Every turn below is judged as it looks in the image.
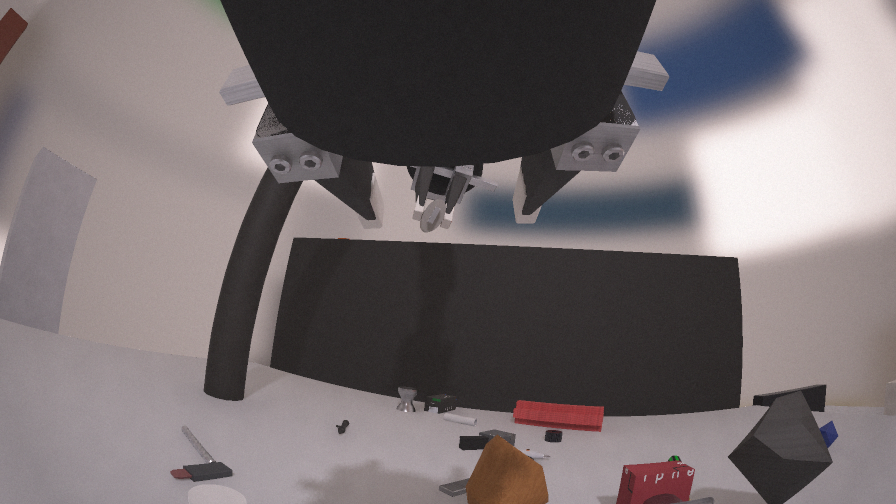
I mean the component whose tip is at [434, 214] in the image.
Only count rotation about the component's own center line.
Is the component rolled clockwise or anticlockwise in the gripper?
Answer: clockwise

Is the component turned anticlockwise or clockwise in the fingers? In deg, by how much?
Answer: clockwise, 12°

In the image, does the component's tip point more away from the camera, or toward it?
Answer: toward
